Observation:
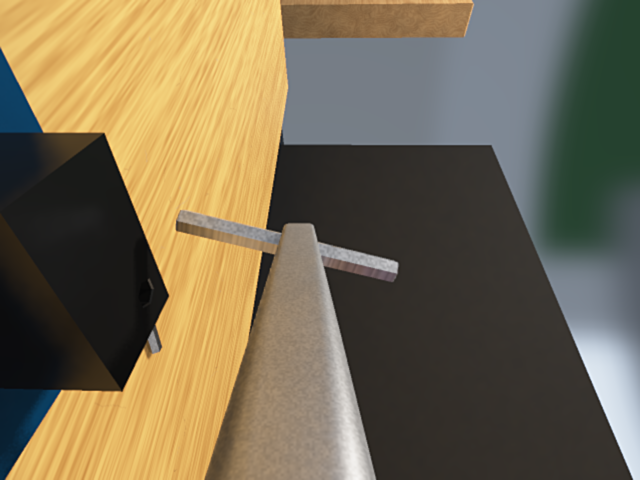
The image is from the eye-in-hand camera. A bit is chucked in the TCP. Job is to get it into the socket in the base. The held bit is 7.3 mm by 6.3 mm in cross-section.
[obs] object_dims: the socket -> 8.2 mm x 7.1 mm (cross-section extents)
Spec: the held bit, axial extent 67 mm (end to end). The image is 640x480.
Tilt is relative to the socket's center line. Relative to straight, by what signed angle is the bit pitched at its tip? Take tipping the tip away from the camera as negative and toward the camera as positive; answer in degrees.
+10°
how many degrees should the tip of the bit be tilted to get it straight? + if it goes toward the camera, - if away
-10°
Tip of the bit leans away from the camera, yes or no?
No
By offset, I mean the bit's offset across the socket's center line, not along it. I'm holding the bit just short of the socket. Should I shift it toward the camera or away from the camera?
I should shift it away from the camera.
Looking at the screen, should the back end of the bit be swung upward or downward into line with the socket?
upward
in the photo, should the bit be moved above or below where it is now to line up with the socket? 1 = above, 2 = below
2
